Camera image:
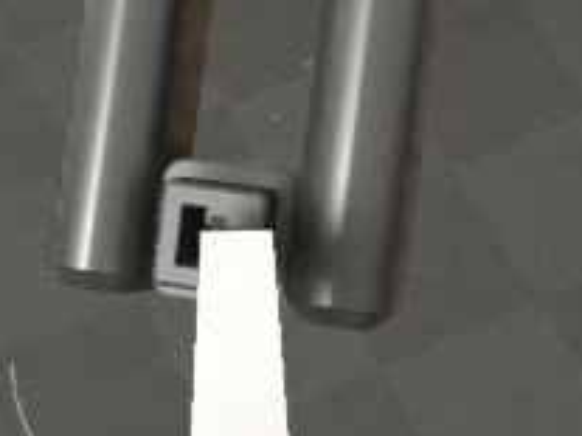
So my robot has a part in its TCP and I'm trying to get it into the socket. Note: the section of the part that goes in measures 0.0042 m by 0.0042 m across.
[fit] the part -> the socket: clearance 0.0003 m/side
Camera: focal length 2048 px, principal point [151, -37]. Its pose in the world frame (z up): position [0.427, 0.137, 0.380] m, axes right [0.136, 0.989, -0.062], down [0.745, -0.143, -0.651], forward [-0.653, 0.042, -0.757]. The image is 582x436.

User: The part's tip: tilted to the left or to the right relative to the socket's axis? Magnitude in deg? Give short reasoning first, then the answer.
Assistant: Tip at [236, 238]
20 mm back along its center line: [238, 365]
If it were straight, that would be at [188, 255]
The difference has a component of 45.0 px to the right
At about 14.47 px/mm, that's 45.0 / 14.47 = 3.1 mm
Its back end leans asin(3.1 / 20) = 9° that way, so its tip points to the left
Final answer: left, 9 deg

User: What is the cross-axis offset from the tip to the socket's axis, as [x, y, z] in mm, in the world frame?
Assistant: [-0.5, -2.7, -0.4]

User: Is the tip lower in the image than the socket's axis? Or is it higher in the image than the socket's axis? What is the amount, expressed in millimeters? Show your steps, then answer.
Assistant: Tip at [236, 238], socket at [208, 238]
Gap along the axis ≈ 3.0 mm
Pushed straight in, it lands at [243, 236]
Its miss has a component of 2.7 px toward the top of the picture
Scale that way ≈ 12.74 px/mm
Offset = 2.7 / 12.74 = 0.2 mm
Final answer: higher, 0.2 mm

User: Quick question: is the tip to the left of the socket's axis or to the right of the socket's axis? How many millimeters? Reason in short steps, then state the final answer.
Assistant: Tip at [236, 238], socket at [208, 238]
Gap along the axis ≈ 3.0 mm
Pushed straight in, it lands at [243, 236]
Its miss has a component of 34.6 px to the right
Scale that way ≈ 12.47 px/mm
Offset = 34.6 / 12.47 = 2.8 mm
Final answer: right, 2.8 mm

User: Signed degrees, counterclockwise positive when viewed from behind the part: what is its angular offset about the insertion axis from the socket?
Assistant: +6

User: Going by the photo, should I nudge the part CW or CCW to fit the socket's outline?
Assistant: Nudge it 6° CW.

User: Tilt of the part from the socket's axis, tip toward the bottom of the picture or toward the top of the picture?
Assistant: up

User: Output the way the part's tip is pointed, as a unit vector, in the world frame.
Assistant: [-0.84, 0.12, -0.52]
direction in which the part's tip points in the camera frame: [0.03, -0.30, 0.95]
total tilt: 24 deg
